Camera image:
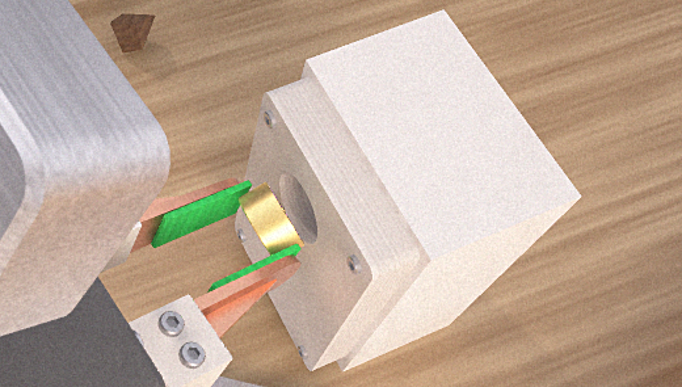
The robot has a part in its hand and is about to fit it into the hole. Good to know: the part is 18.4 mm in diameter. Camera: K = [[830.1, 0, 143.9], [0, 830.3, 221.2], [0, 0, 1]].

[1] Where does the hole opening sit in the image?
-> [298, 208]
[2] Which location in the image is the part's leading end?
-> [285, 213]
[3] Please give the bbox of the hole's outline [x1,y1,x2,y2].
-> [279, 172, 317, 244]
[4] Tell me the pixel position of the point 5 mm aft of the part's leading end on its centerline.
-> [267, 223]
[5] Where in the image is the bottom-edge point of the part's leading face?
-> [304, 245]
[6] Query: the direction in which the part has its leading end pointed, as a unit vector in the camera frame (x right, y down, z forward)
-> [0.84, -0.51, -0.16]
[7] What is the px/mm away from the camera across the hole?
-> 1.4
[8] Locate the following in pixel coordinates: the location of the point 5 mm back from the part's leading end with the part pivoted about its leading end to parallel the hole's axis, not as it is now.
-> [267, 220]
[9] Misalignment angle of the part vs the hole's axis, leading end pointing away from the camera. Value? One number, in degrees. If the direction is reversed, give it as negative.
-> -20
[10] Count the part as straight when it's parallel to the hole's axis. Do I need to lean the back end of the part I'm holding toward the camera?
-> Yes.
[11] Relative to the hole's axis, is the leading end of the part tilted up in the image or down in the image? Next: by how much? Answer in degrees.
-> Up, 9 deg
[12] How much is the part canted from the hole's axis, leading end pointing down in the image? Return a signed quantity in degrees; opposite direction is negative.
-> -9
